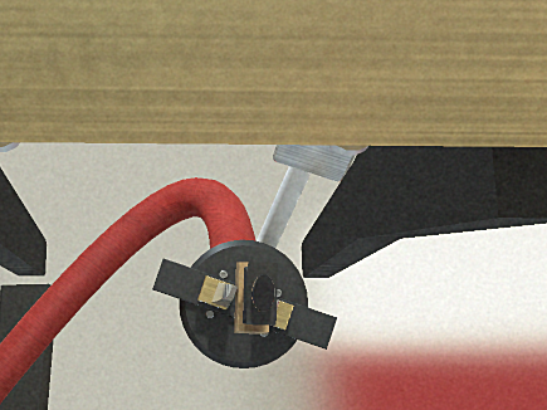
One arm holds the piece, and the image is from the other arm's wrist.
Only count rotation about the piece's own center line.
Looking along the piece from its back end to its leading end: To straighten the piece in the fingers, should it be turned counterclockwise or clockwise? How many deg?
counterclockwise, 17°
